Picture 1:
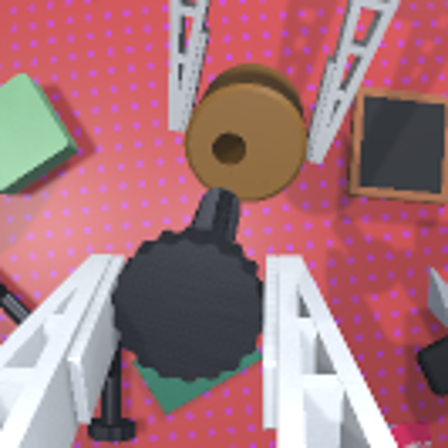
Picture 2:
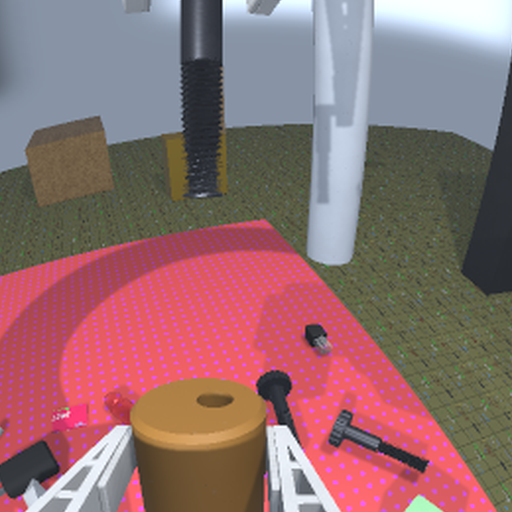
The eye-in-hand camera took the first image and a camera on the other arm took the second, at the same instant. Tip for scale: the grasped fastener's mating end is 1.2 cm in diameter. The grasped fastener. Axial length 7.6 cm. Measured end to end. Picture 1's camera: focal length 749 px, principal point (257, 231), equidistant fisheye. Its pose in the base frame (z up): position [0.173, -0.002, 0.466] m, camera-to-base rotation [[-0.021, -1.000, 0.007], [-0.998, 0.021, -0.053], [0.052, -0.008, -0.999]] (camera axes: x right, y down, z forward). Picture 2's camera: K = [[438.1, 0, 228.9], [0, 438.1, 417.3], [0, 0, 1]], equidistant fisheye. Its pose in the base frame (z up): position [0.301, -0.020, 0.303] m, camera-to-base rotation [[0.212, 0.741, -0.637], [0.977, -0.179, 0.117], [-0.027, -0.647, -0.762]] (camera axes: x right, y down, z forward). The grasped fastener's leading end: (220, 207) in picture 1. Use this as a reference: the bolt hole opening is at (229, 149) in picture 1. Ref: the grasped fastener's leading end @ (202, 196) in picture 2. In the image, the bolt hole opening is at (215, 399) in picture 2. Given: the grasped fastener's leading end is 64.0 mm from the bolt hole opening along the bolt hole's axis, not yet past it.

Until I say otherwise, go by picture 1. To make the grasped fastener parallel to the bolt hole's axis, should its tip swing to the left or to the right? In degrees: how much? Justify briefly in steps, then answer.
Tip at (220, 207)
50 mm back along its center line: (201, 267)
If it were straight, that would be at (203, 280)
The difference has a component of 1.2 px to the left
At about 4.61 px/mm, that's 1.2 / 4.61 = 0.3 mm
Its tail end leans asin(0.3 / 50) = 0° that way
Answer: 0°

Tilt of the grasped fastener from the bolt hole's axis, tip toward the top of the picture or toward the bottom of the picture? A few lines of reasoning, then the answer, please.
Tip at (220, 207)
50 mm back along its center line: (201, 267)
If it were straight, that would be at (203, 280)
The difference has a component of 13.0 px toward the top of the picture
At about 4.22 px/mm, that's 13.0 / 4.22 = 3.1 mm
Its tail end leans asin(3.1 / 50) = 4° that way, so its tip points toward the bottom of the picture
Answer: Down

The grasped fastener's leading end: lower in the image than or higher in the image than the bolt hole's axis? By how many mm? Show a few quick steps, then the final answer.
Tip at (220, 207), bolt hole at (229, 149)
Gap along the axis ≈ 64.0 mm
Pushed straight in, it lands at (233, 151)
Its miss has a component of 2.4 px toward the bottom of the picture
Scale that way ≈ 2.67 px/mm
Offset = 2.4 / 2.67 = 0.9 mm
Answer: 0.9 mm lower

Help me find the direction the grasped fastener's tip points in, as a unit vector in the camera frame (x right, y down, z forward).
[0.03, -0.29, 0.96]

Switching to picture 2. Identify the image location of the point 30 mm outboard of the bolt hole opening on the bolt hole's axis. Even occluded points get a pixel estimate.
(212, 309)

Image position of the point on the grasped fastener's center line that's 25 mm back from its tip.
(201, 112)

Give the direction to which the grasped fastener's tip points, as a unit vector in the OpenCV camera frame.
[0.00, 0.85, 0.53]

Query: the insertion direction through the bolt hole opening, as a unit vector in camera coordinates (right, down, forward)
[0.02, 0.88, 0.48]

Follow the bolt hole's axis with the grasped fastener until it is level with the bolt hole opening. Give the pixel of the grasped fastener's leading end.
(210, 398)

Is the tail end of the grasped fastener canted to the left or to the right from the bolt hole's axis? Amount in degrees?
1° right

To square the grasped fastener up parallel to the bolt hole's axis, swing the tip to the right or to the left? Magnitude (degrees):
1° right
